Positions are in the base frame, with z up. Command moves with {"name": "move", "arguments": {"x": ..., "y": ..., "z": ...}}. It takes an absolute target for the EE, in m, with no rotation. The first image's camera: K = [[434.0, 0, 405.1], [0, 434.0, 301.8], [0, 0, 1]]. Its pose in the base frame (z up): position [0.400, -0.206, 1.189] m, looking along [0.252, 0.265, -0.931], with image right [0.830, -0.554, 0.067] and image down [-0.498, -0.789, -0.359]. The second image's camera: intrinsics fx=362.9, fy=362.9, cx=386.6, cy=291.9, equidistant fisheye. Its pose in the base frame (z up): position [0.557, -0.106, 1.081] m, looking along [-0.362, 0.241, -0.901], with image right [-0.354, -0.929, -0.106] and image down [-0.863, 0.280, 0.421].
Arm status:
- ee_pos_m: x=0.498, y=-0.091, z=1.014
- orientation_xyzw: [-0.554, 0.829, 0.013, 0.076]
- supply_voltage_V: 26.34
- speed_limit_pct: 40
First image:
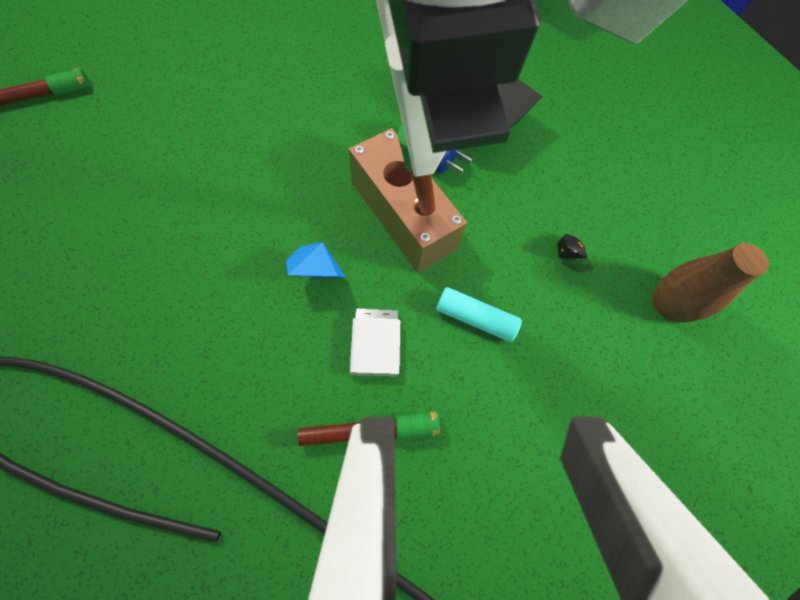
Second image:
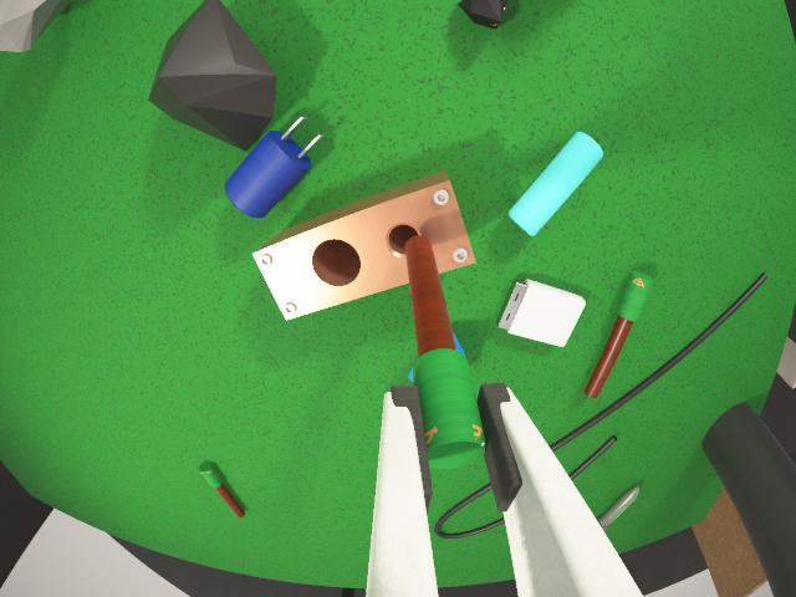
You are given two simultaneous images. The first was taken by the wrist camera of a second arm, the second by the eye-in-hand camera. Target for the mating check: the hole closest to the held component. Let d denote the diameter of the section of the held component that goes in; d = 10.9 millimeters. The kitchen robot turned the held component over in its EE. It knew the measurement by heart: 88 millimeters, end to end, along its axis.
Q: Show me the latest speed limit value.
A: 40%
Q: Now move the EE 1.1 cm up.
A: {"name": "move", "arguments": {"x": 0.498, "y": -0.091, "z": 1.025}}
